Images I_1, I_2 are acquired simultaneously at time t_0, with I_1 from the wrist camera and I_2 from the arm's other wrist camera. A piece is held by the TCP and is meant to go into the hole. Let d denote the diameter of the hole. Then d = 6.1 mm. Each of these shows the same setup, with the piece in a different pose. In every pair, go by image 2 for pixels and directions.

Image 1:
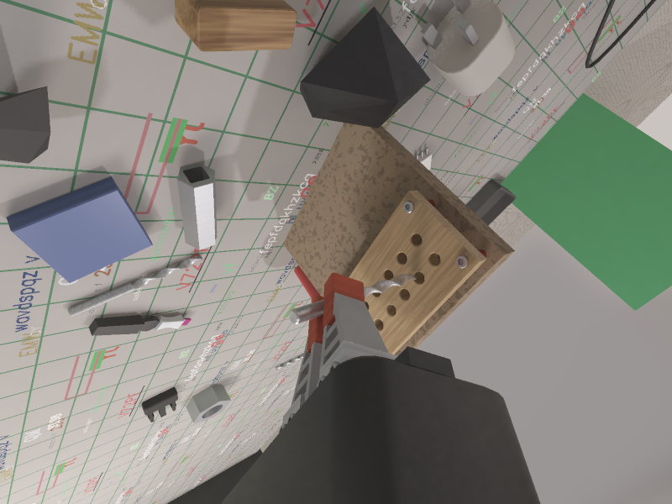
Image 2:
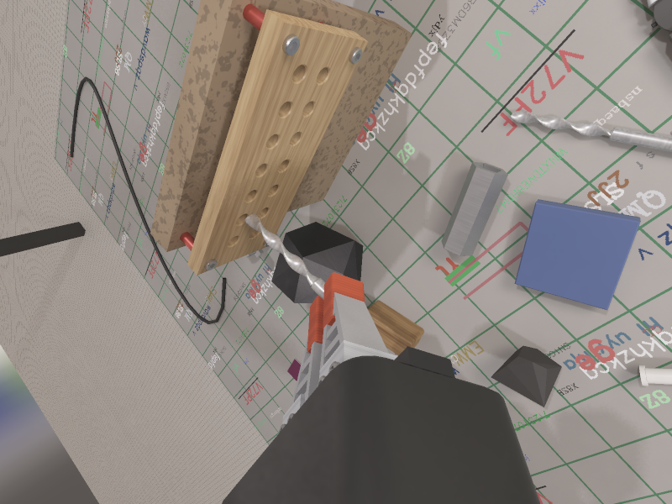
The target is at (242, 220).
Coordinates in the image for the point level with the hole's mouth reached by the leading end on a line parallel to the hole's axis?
(248, 215)
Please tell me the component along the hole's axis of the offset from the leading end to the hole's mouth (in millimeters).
1

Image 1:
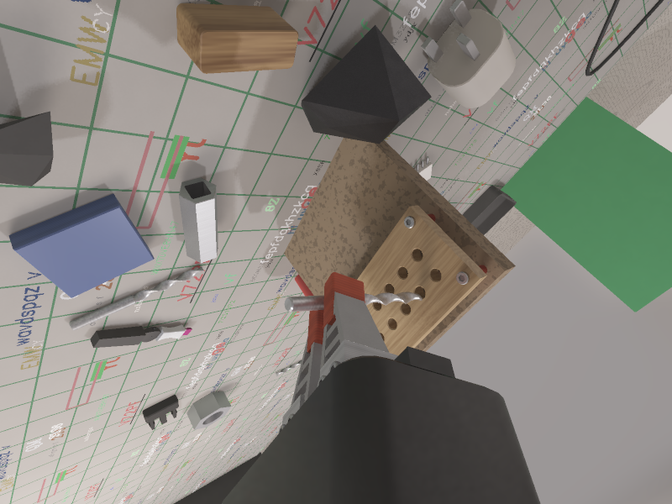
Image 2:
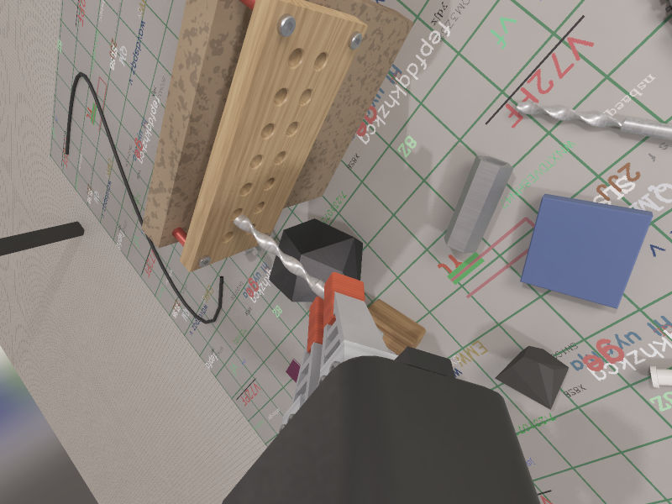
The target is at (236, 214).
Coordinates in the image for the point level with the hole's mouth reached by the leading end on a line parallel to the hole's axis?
(234, 214)
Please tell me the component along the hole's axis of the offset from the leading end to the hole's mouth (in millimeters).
3

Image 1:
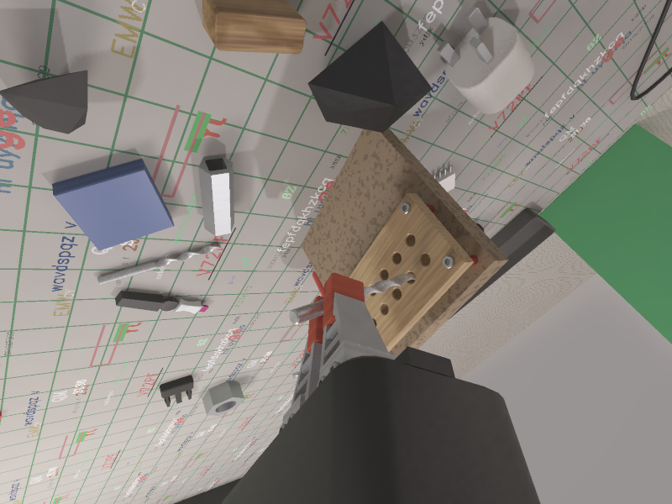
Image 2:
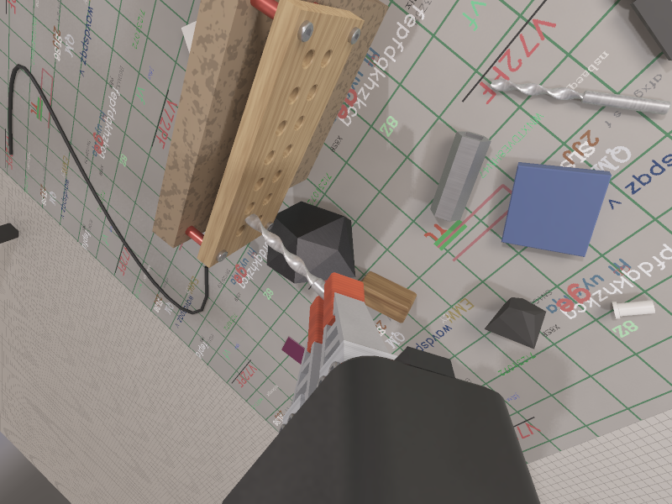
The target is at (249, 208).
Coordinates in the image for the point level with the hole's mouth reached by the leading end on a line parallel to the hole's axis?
(245, 214)
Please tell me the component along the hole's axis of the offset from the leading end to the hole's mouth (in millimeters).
2

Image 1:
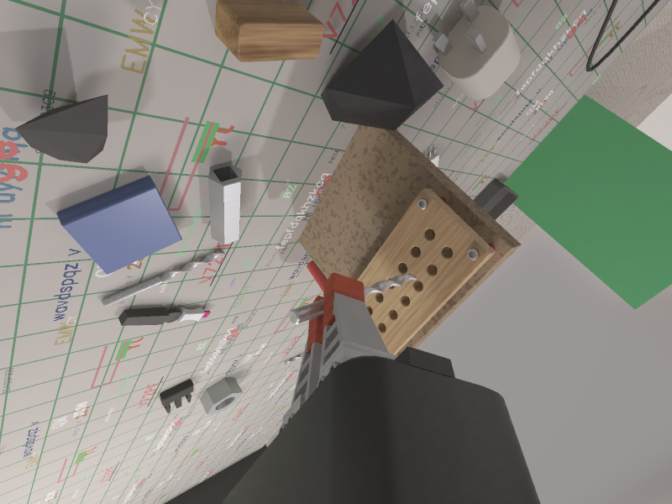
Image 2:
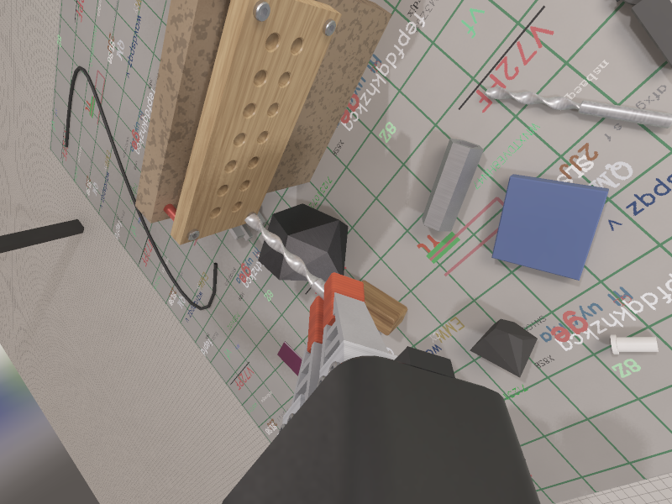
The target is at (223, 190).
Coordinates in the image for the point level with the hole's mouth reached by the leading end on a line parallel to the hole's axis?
(223, 190)
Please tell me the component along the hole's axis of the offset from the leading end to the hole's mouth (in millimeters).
19

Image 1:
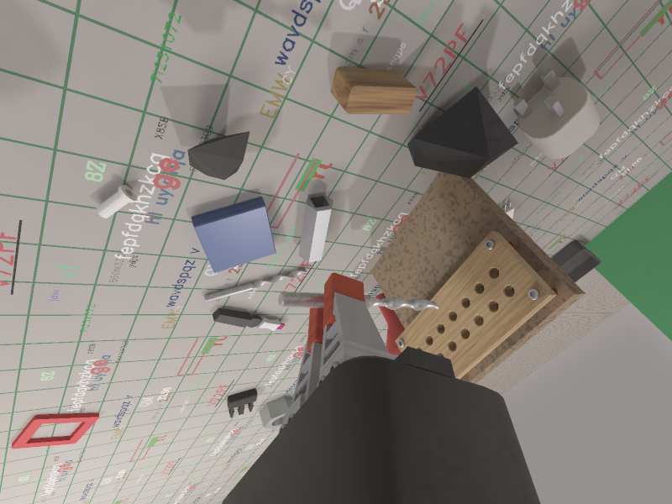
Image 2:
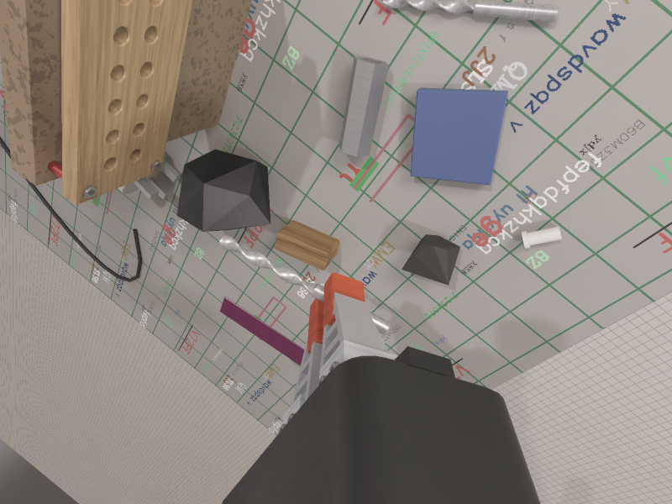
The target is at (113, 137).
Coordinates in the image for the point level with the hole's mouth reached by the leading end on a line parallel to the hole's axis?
(106, 158)
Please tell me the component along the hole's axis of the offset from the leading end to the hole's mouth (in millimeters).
60
